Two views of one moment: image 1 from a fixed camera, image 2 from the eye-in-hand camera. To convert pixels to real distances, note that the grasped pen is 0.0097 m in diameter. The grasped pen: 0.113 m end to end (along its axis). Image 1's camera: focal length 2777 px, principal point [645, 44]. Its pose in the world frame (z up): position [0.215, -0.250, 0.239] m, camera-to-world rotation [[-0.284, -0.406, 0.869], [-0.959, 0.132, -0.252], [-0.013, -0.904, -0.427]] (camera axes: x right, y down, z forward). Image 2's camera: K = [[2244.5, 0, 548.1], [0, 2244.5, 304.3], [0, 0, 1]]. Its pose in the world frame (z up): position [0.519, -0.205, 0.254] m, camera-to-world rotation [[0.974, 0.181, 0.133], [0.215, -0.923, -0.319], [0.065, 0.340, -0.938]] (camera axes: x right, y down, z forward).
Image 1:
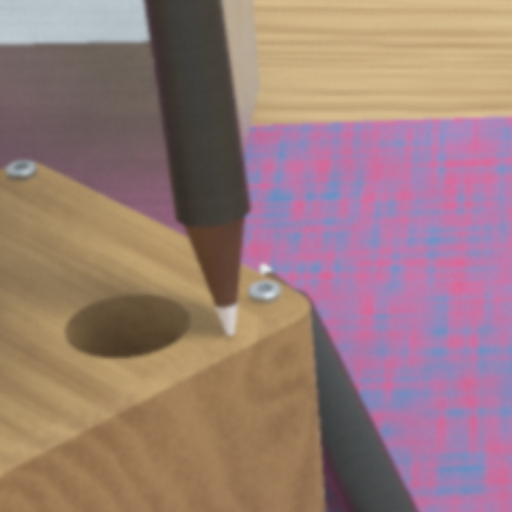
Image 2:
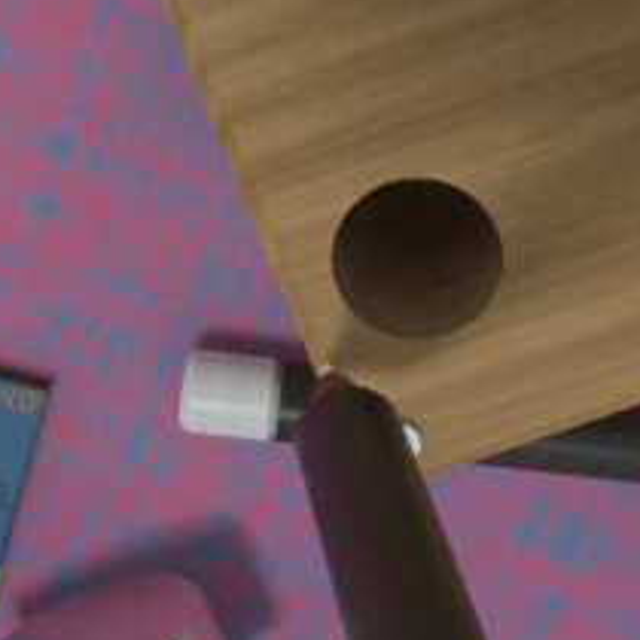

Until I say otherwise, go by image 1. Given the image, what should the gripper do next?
Swing the grasped pen's rear end 3 deg to the right and 8 deg toward the viewer, pivoting on its leading end. Move the grasped pen 13.0 mm to the left and 5.2 mm away from the viewer. Then slide it straight in.

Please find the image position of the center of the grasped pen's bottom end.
[230, 333]

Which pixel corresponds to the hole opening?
[127, 325]

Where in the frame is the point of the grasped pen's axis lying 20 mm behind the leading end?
[210, 189]

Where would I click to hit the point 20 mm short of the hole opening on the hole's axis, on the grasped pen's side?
[113, 190]

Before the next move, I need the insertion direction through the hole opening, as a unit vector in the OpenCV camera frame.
[0.01, 0.90, 0.43]

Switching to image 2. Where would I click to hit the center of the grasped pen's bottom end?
[326, 369]

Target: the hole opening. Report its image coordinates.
[417, 259]

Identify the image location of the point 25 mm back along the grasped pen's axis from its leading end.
[360, 473]

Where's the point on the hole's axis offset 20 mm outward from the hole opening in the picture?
[419, 334]

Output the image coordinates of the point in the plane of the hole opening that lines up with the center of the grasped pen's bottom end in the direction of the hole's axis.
[326, 368]

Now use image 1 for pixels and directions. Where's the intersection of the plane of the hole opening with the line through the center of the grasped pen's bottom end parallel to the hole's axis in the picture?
[230, 334]
